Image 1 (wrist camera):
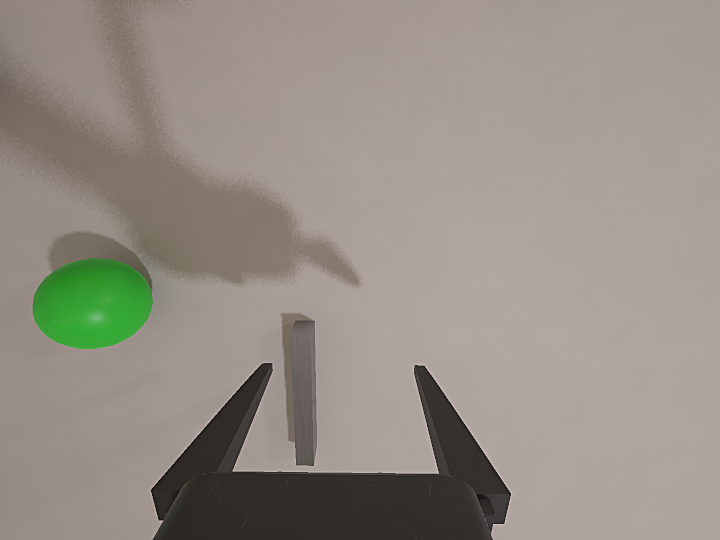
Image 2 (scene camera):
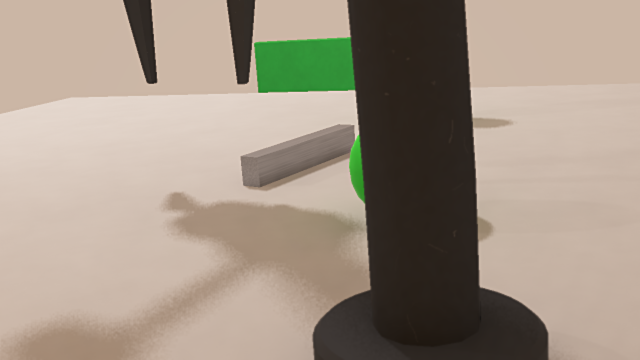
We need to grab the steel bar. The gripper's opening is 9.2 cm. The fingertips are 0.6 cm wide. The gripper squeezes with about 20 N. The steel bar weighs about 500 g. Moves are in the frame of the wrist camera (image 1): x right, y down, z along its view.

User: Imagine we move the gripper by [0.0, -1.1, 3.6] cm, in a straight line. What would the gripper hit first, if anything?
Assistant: Nothing

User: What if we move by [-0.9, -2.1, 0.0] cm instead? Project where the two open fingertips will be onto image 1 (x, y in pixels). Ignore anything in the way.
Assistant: [258, 334] and [400, 336]

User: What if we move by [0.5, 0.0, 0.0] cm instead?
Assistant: [280, 366] and [422, 368]

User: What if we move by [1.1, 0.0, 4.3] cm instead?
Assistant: [302, 349] and [418, 350]

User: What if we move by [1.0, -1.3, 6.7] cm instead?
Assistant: [306, 327] and [411, 328]

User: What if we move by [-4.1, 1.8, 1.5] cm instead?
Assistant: [220, 386] and [352, 387]

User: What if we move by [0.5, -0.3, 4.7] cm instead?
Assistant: [295, 344] and [409, 345]

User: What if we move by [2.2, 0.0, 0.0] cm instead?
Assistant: [306, 366] and [447, 368]
